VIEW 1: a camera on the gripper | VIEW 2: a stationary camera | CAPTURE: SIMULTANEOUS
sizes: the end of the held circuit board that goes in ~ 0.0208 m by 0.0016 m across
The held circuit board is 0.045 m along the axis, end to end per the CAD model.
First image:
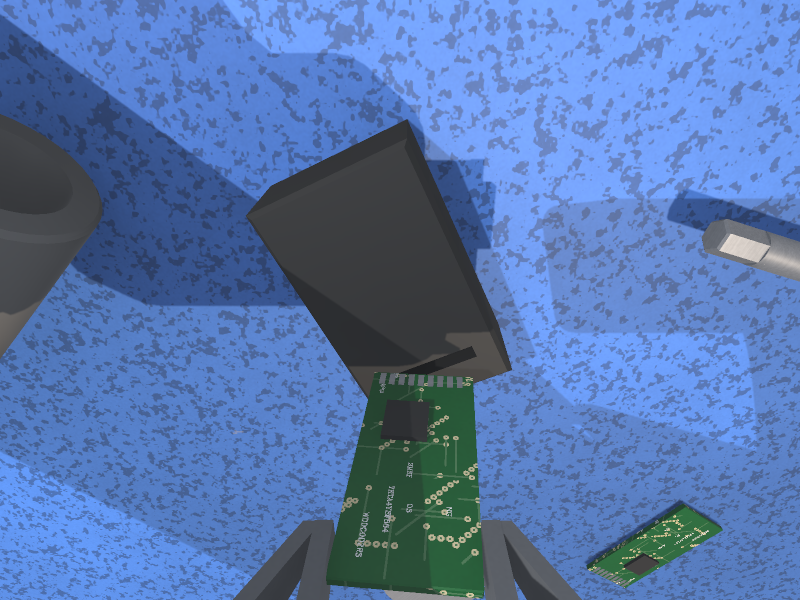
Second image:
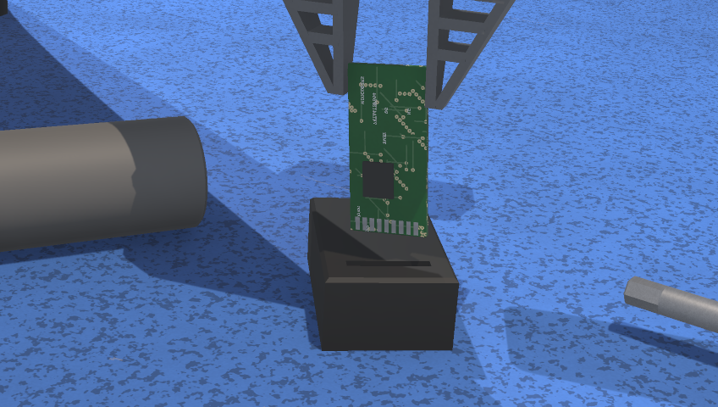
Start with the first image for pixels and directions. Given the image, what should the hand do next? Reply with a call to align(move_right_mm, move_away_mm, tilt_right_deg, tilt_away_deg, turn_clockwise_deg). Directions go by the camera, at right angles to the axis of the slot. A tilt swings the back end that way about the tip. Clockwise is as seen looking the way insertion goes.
align(1.3, 3.3, 5, 2, -25)
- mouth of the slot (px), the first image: [428, 368]
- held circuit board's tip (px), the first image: [423, 377]
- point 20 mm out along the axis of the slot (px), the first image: [432, 433]
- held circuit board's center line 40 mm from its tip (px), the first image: [406, 554]
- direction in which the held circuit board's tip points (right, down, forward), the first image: [0.09, -0.46, 0.88]
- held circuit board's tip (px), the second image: [388, 233]
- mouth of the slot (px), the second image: [388, 263]
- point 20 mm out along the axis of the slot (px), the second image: [393, 192]
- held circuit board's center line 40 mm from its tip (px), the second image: [387, 83]
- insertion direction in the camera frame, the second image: [-0.06, 0.93, 0.36]
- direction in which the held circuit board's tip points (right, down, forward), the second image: [0.01, 0.95, 0.31]
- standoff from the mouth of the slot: 7 mm
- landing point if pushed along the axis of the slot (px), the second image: [387, 257]
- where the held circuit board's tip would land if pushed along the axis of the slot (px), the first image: [422, 356]
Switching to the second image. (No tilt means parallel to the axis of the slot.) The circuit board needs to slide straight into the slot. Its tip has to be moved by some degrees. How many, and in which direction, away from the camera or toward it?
3.2 degrees, away from the camera.
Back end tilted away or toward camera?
away
